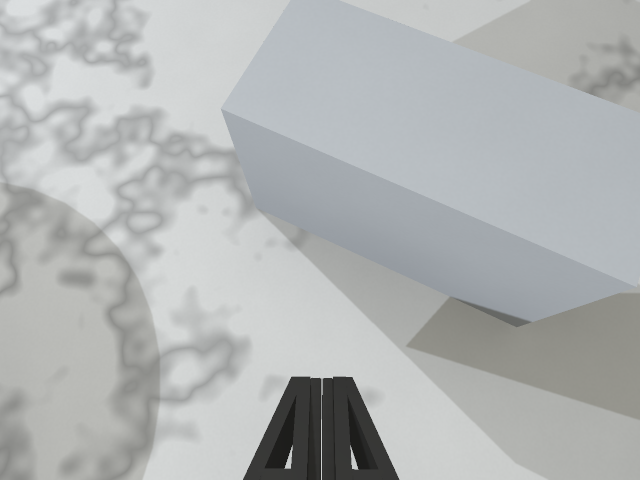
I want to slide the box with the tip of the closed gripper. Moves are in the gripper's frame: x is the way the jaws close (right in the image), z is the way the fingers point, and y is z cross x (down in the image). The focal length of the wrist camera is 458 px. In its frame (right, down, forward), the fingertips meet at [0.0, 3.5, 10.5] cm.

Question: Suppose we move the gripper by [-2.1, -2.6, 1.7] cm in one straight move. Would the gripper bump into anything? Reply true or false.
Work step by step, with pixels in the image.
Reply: Path of the gripper's tip: [321, 392] to [234, 257]
Height above the table: 2.1 cm to 2.9 cm
Nothing is in the way.
Answer: false
